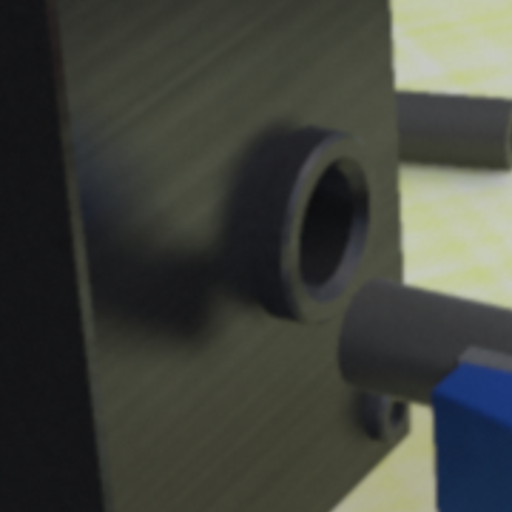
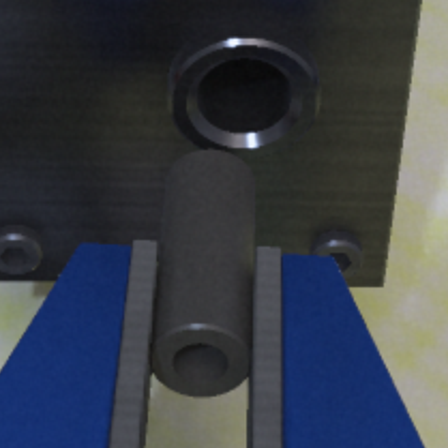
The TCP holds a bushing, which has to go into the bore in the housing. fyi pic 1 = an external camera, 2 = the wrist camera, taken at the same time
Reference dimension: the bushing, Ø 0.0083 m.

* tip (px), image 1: [367, 333]
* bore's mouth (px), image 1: [334, 230]
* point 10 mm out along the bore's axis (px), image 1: [457, 254]
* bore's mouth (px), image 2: [244, 103]
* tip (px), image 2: [210, 184]
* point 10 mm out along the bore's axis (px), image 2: [248, 179]
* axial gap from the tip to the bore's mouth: 4 mm
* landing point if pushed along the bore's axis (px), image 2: [210, 154]
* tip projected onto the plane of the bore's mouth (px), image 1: [320, 323]

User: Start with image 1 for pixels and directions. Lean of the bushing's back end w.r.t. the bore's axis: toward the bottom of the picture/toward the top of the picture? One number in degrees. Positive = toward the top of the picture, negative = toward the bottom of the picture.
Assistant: -1

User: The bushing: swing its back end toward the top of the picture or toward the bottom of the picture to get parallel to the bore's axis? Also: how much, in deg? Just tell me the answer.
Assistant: 1° up

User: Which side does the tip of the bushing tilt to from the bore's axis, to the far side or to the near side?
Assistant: far side

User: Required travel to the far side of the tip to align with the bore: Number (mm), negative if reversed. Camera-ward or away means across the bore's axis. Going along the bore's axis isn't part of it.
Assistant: -1

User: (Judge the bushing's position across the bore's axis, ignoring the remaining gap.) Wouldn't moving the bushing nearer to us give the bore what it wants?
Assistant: Yes

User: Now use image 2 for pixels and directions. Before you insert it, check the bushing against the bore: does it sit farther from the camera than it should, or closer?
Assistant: Farther

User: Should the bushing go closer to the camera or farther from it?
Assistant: Closer
